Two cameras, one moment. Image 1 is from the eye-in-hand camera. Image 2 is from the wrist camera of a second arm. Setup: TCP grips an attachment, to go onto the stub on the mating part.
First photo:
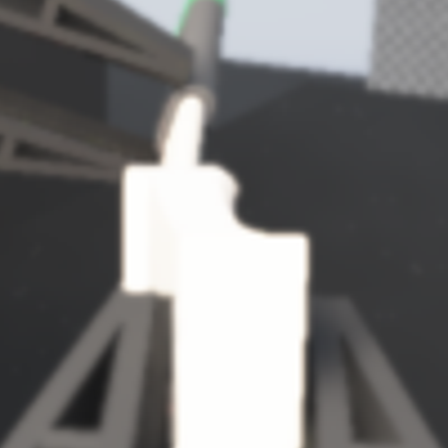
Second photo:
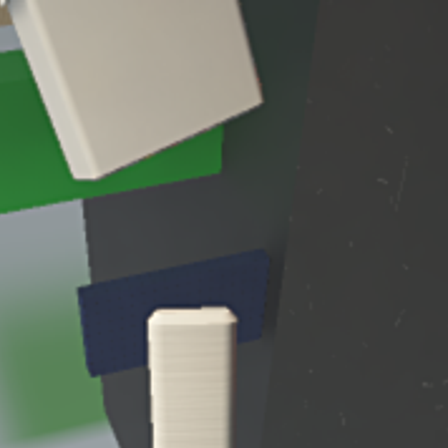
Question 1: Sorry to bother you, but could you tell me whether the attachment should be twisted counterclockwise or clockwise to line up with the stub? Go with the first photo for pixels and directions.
Clockwise
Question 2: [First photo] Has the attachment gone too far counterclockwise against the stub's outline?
Yes
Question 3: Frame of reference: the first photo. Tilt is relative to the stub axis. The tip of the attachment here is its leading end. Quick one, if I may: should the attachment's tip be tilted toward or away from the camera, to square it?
Toward
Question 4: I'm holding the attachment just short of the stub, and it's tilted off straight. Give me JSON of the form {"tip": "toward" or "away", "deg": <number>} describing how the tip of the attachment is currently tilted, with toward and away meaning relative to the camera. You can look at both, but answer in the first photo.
{"tip": "away", "deg": 18.2}
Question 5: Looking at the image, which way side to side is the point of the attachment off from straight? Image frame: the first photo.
Left
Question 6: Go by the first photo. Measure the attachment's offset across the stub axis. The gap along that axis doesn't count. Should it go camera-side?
No.
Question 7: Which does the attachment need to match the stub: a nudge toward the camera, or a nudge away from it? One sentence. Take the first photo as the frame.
It needs a nudge away from the camera.
